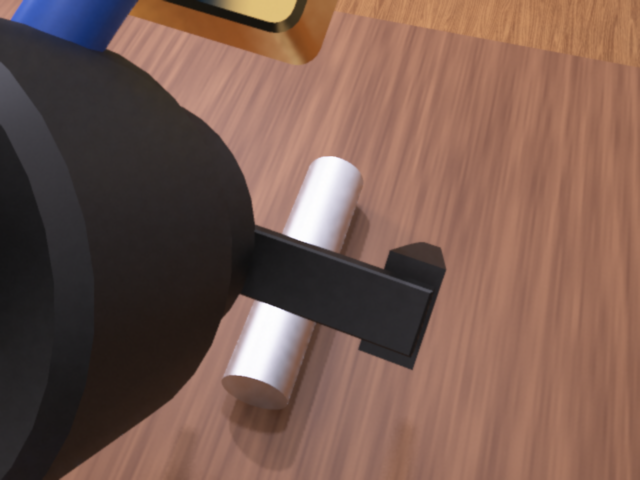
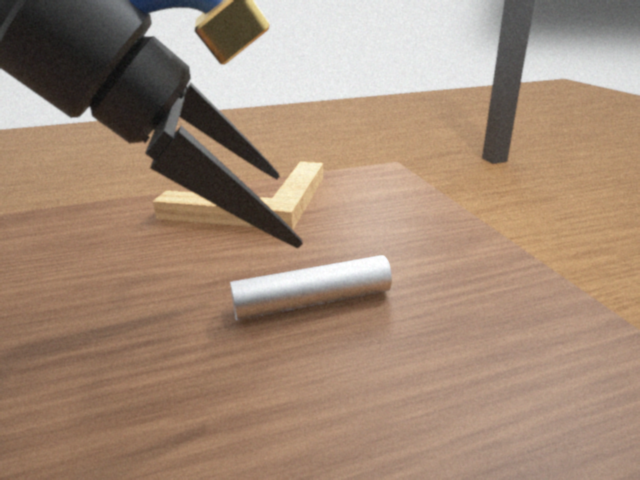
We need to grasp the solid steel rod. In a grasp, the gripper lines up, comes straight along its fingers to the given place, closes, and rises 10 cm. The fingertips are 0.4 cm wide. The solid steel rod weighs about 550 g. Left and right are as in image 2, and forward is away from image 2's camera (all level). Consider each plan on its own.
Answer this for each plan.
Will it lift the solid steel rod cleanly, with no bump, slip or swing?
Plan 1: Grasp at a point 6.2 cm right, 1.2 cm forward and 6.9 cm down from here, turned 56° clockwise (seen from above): No
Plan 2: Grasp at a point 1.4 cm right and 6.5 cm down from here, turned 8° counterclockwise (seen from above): Yes
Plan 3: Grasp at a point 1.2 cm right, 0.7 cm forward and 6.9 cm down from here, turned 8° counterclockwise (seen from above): Yes
